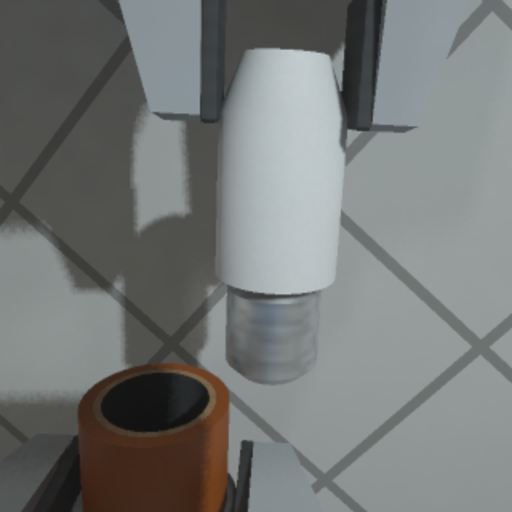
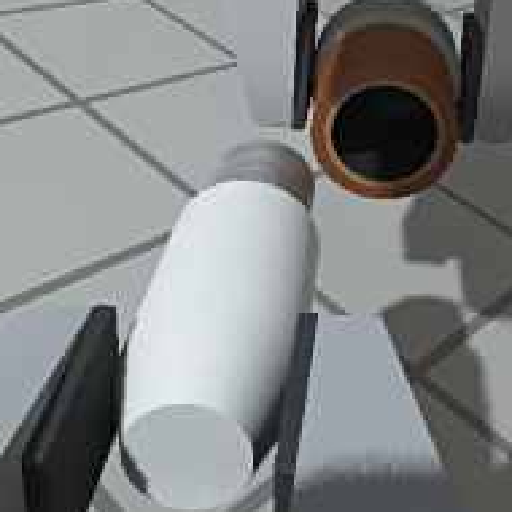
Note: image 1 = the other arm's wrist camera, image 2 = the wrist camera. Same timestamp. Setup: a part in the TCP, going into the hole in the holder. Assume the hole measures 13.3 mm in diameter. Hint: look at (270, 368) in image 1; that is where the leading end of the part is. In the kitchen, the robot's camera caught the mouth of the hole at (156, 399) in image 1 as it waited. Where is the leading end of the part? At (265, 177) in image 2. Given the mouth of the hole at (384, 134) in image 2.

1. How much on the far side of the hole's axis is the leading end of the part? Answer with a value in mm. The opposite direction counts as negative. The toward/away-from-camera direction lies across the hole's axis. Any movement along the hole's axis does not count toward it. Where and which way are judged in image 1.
5
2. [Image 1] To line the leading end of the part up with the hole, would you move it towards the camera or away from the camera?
towards
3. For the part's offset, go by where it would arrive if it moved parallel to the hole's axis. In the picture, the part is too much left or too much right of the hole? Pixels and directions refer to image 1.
Too much right
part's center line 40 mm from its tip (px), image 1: (286, 65)
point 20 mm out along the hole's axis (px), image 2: (382, 227)
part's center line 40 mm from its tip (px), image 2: (191, 444)
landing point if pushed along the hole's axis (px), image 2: (267, 171)
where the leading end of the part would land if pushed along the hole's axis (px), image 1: (270, 377)
